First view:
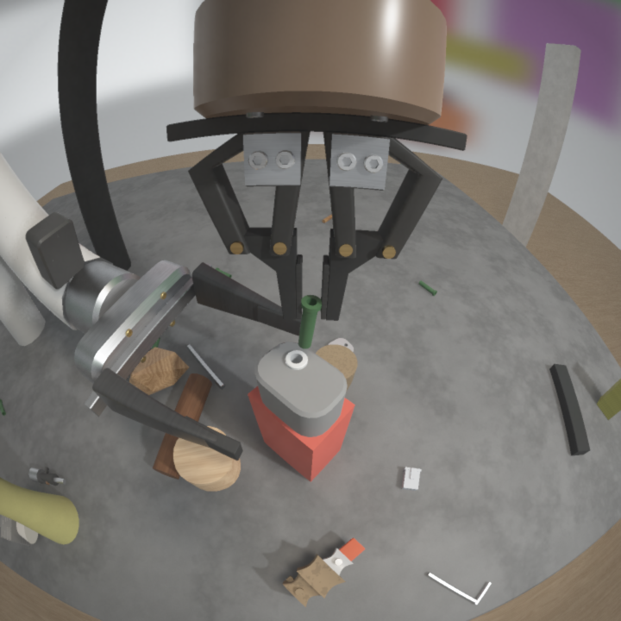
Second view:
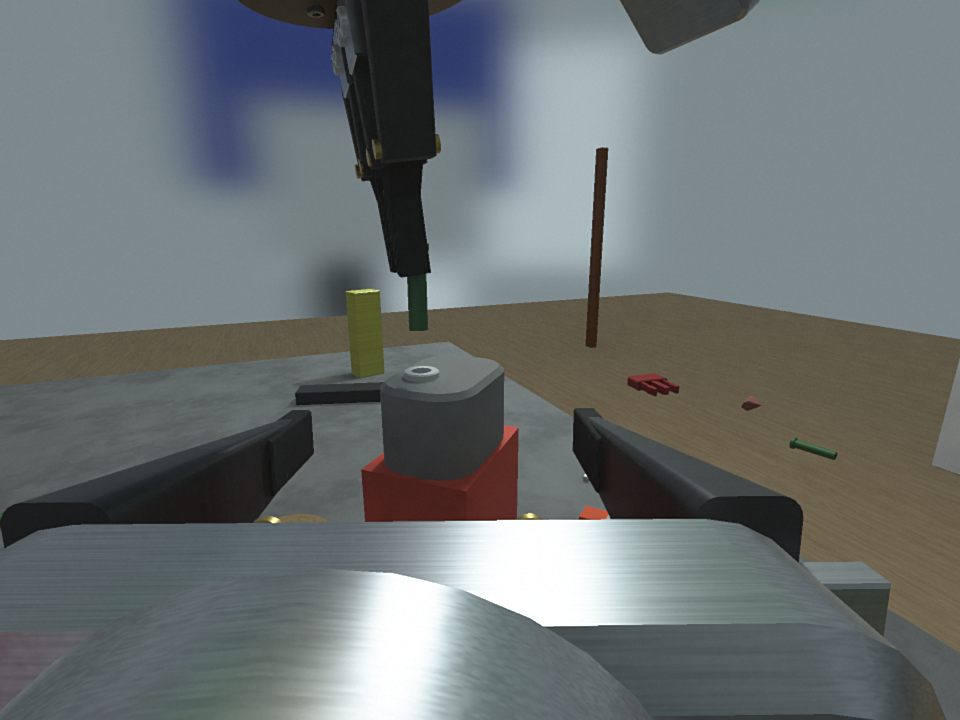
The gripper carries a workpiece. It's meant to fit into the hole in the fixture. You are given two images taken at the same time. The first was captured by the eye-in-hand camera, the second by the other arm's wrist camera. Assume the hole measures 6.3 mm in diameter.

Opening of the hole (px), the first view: [296, 358]
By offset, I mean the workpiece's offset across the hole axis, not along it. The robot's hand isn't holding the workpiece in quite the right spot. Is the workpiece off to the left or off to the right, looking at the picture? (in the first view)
It's off to the right.
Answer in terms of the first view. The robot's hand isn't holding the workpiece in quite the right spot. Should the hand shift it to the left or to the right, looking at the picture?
It should shift it to the left.
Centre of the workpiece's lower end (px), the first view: [304, 343]
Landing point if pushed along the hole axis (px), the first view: [304, 359]
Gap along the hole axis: 12.3 mm
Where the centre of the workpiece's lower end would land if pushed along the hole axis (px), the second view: [420, 367]
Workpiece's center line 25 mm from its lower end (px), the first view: [311, 305]
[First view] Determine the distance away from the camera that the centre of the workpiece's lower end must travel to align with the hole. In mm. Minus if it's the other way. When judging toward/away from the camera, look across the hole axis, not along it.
0.6
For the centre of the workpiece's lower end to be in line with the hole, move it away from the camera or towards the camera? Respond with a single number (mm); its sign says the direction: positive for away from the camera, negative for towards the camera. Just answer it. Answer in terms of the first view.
0.6
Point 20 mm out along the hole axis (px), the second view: [419, 308]
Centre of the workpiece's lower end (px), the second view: [418, 330]
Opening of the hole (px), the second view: [421, 370]
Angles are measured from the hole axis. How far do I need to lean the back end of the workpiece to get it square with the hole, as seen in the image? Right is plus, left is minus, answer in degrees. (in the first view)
-6°
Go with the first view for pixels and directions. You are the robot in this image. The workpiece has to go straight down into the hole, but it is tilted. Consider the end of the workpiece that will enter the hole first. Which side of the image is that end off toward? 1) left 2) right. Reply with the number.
1
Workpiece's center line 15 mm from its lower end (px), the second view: [417, 282]
